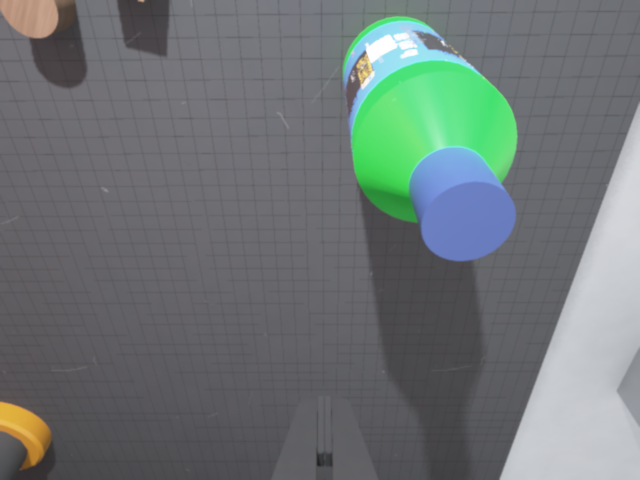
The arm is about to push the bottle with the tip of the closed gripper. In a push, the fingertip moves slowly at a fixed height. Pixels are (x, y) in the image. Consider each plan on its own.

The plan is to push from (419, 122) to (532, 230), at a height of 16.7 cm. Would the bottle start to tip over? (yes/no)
yes

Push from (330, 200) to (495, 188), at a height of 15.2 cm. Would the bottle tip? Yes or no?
Yes
